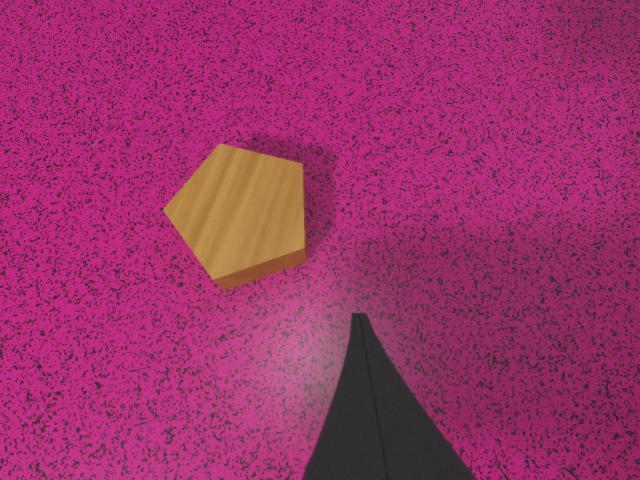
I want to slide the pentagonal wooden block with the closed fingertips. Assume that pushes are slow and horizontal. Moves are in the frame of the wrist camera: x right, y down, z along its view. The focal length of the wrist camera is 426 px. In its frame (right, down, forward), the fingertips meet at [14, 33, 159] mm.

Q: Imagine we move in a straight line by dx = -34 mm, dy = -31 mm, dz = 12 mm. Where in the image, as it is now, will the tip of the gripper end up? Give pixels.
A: [270, 244]

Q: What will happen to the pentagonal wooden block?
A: It slides along with almost no turn.
